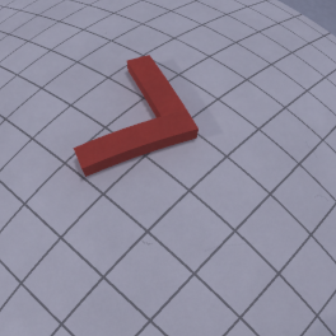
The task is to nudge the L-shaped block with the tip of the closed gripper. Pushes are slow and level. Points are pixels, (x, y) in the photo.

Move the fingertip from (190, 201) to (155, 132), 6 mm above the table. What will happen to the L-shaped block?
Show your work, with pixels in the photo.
In the photo, it goes mostly up.
The center of mass is at (145, 114).
The push's line passes through the center of mass.
Pushing up, through the center of mass, slides it with almost no turn.
Answer: It slides along with almost no turn.
